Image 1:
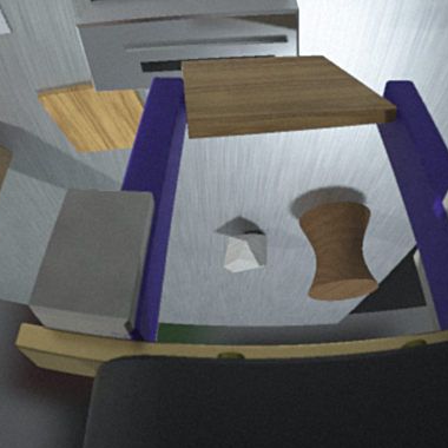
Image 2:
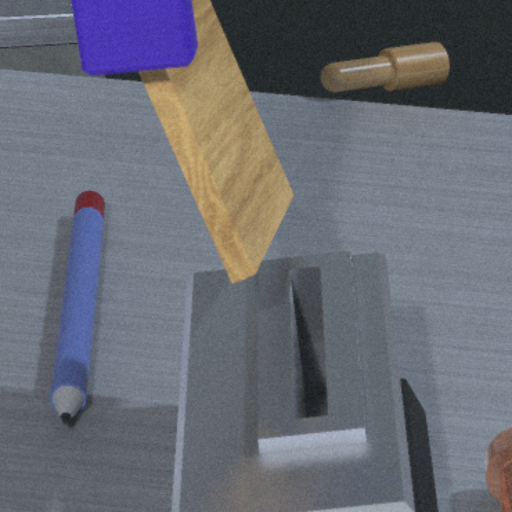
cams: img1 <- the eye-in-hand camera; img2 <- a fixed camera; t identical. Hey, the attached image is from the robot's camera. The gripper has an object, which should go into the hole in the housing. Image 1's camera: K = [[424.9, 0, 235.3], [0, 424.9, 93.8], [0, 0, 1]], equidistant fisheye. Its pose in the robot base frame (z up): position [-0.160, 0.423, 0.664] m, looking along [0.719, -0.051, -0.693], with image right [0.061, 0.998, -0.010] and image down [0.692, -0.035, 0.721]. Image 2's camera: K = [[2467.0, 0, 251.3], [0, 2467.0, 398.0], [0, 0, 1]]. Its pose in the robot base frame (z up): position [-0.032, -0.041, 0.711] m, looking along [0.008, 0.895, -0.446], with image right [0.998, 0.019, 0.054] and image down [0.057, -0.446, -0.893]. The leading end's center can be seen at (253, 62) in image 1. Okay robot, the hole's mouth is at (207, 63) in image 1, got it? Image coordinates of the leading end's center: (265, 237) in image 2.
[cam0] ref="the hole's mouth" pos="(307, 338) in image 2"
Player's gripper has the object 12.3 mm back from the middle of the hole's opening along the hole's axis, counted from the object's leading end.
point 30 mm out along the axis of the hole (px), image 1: (201, 99)
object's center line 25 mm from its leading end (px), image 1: (265, 77)
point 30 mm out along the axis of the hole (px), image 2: (289, 196)
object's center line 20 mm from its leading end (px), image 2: (226, 147)
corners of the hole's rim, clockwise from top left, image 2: (289, 269), (320, 266), (328, 415), (293, 419)
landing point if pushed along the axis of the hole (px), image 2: (272, 292)
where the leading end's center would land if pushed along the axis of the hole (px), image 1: (253, 49)

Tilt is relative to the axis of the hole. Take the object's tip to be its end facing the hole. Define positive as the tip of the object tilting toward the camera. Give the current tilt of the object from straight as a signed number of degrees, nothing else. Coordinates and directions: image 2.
12

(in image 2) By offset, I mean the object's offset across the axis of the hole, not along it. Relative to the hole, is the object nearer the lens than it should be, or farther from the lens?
Farther

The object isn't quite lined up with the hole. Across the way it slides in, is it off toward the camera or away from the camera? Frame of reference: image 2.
away

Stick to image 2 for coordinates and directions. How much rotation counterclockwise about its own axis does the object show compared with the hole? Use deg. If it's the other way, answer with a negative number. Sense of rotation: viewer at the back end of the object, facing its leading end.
-4

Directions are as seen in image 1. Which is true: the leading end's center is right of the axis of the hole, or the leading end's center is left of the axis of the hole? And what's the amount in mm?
23 mm right

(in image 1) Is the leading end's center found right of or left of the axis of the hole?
right
